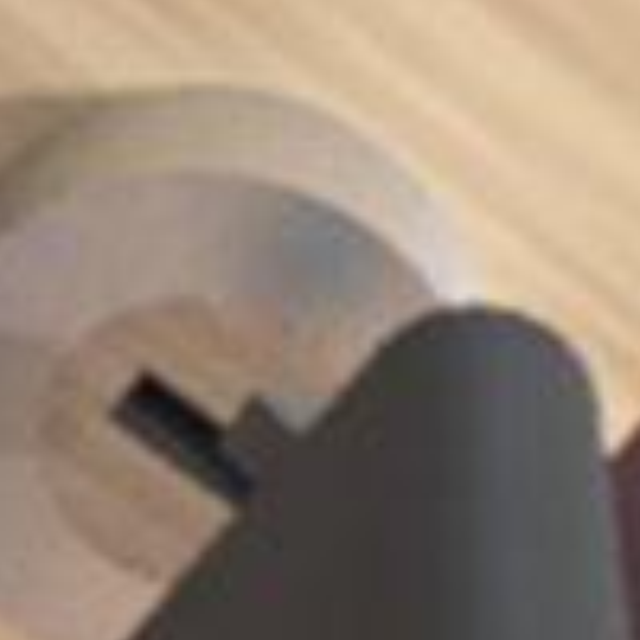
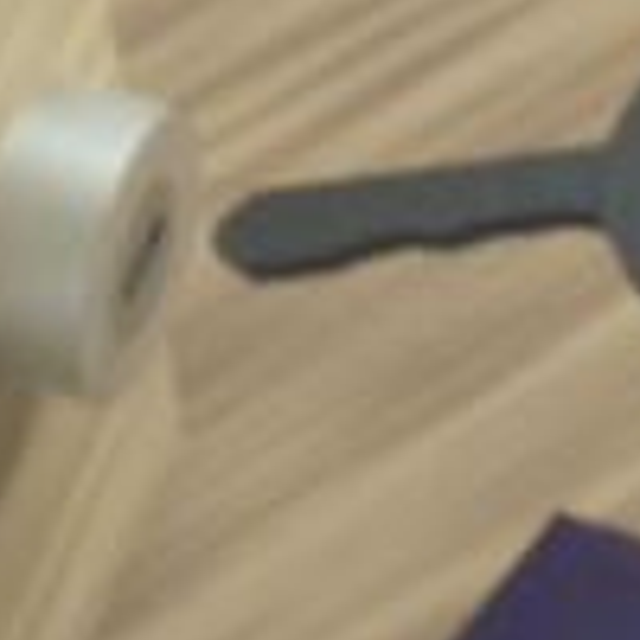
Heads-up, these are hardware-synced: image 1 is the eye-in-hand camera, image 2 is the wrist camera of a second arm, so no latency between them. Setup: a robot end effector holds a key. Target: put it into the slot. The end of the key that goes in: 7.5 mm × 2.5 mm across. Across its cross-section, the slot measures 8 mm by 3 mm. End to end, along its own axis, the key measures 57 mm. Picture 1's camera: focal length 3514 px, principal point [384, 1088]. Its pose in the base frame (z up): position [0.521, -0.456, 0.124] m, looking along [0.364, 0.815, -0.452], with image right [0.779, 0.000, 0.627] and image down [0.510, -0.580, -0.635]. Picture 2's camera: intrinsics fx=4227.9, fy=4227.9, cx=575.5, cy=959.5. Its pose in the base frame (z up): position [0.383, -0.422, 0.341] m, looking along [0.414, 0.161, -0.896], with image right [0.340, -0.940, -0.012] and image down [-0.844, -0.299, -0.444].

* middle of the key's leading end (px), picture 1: [274, 432]
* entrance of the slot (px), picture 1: [200, 446]
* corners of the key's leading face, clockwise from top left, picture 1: [271, 392], [313, 419], [277, 471], [235, 445]
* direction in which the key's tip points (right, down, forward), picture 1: [-0.38, -0.49, 0.78]
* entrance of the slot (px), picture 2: [142, 260]
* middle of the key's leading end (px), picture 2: [218, 243]
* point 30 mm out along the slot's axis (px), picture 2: [503, 366]
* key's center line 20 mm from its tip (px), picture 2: [464, 210]
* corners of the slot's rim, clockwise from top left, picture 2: [160, 209], [164, 232], [125, 311], [121, 288]
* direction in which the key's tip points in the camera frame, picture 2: [-0.95, 0.07, 0.29]
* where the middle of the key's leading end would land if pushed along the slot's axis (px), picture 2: [137, 219]
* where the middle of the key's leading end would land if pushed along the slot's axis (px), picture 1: [278, 362]

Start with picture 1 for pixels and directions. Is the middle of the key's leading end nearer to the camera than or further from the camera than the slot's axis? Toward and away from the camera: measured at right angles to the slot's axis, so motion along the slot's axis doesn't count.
nearer

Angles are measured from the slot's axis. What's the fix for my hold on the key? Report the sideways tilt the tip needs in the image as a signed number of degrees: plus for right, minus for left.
22°

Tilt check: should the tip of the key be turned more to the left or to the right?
right

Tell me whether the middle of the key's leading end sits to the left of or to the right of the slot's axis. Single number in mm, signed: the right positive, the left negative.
+3

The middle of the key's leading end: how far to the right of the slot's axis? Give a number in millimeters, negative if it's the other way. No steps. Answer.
+3
